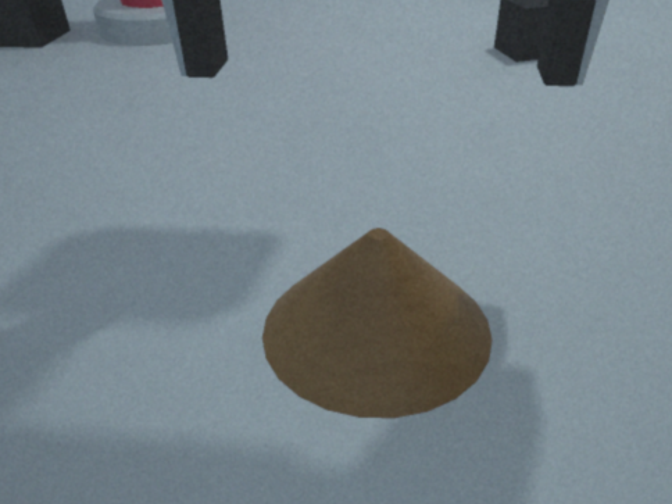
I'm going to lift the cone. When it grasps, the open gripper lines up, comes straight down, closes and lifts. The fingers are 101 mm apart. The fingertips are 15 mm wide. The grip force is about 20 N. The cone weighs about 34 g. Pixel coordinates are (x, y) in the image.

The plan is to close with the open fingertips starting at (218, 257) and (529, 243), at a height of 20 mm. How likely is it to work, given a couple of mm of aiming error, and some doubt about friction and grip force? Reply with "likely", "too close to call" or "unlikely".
unlikely
